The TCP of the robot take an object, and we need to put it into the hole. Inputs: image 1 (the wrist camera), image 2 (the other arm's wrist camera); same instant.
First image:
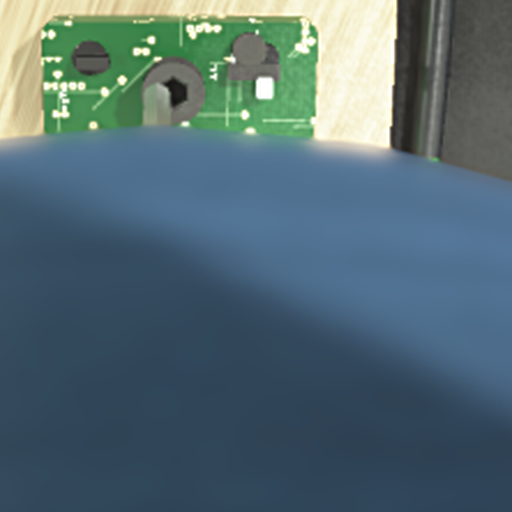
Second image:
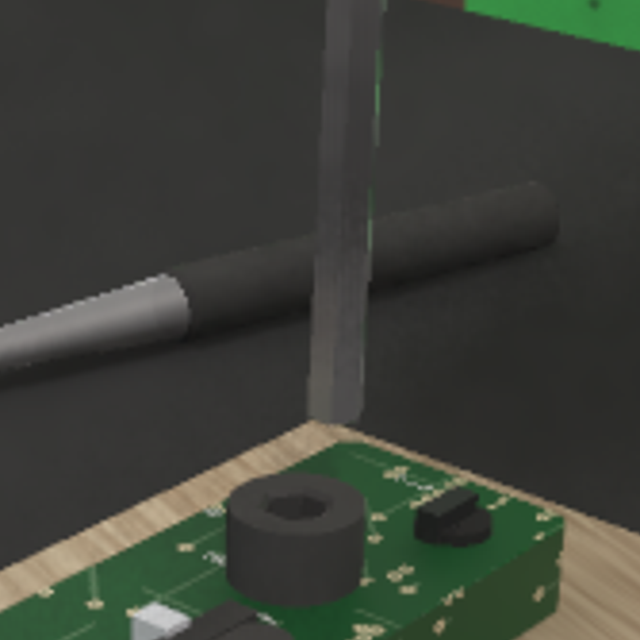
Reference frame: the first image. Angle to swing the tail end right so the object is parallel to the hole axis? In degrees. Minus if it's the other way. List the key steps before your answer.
Tip at (156,95)
20 mm back along its center line: (156,116)
If it were straight, that would be at (154,119)
The difference has a component of 2.2 px right
At about 5.53 px/mm, that's 2.2 / 5.53 = 0.4 mm
Its tail end leans asin(0.4 / 20) = 1° that way, so its tip points left
So: -1
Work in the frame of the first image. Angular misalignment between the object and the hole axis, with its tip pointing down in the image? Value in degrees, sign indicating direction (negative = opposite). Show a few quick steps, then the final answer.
Tip at (156,95)
20 mm back along its center line: (156,116)
If it were straight, that would be at (154,119)
The difference has a component of 2.3 px up in the image
At about 5.34 px/mm, that's 2.3 / 5.34 = 0.4 mm
Its tail end leans asin(0.4 / 20) = 1° that way, so its tip points down in the image
So: 1
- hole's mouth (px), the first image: (173,93)
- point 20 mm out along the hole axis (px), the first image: (172,116)
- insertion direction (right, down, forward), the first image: [0.02, -0.27, 0.96]
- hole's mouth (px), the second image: (297,502)
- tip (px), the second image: (334,416)
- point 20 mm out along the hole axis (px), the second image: (304,309)
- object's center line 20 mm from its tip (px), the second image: (344,220)
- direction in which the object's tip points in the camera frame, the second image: [-0.10, 0.91, 0.39]
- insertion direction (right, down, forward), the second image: [-0.09, 0.93, 0.37]
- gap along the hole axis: 8.5 mm
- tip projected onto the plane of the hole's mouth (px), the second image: (330,496)
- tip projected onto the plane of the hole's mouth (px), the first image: (157,86)
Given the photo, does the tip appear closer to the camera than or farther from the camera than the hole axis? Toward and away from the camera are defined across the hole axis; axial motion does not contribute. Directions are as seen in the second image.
farther
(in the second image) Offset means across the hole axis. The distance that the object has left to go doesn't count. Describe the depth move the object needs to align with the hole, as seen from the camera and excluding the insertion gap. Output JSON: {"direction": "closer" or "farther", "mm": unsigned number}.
{"direction": "closer", "mm": 1.6}
